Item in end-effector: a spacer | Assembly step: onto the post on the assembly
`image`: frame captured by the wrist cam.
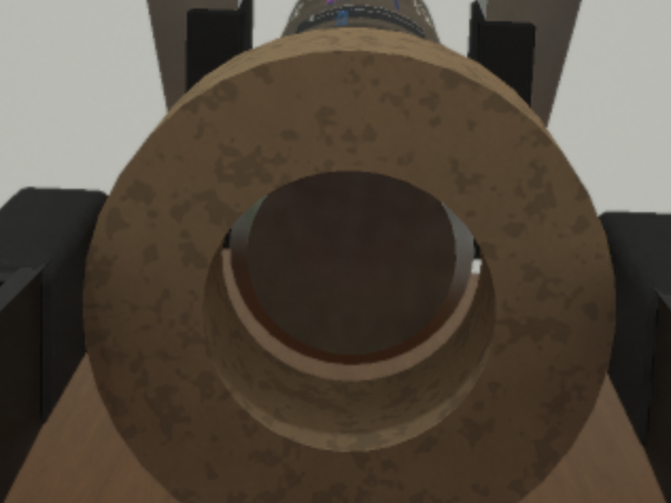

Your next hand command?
It's lined up and straight, so push it straight on.
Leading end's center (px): [351, 258]
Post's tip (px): [351, 255]
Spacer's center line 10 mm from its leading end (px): [350, 294]
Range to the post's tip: 12.1 cm
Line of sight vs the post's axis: 19°
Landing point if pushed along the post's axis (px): [351, 255]
